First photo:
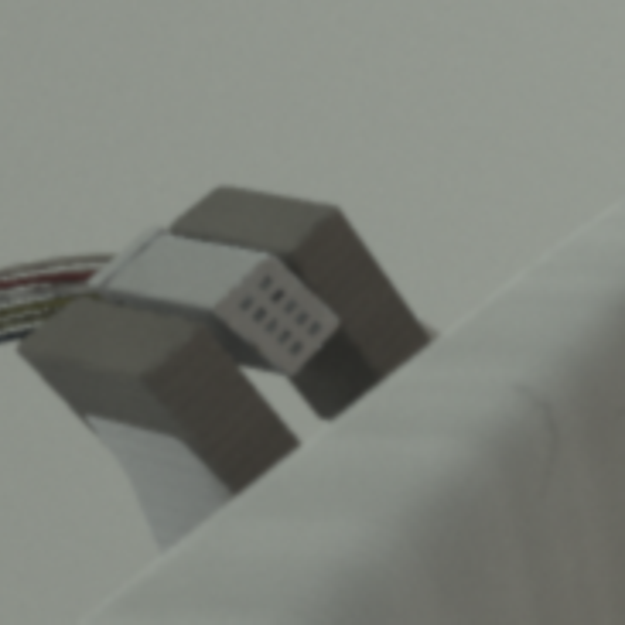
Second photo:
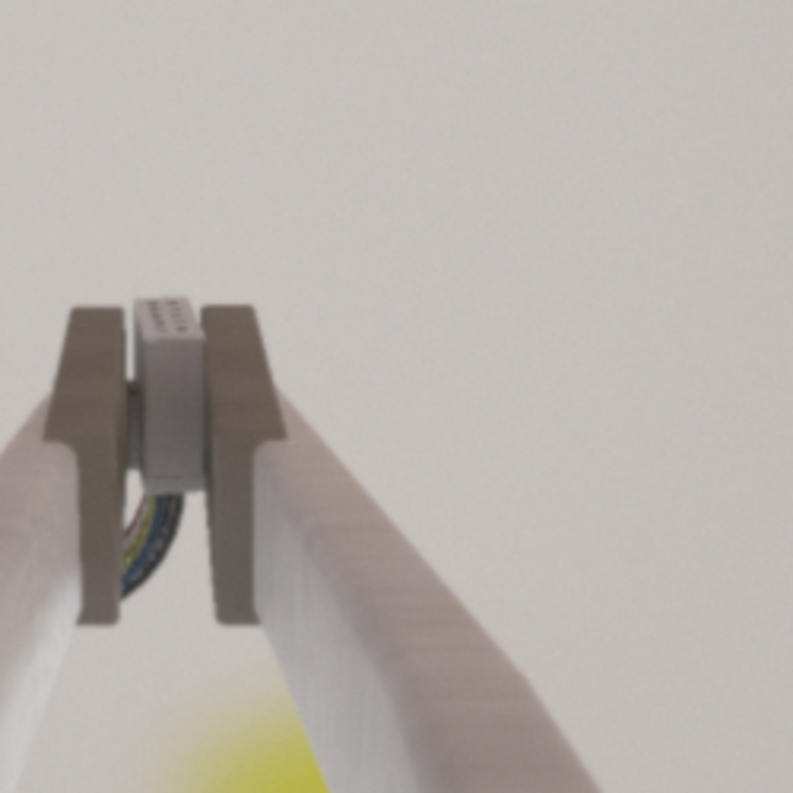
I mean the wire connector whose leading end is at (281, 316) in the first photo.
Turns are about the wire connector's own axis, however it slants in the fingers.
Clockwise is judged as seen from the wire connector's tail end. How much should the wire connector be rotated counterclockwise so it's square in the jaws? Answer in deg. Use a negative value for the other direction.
6.1
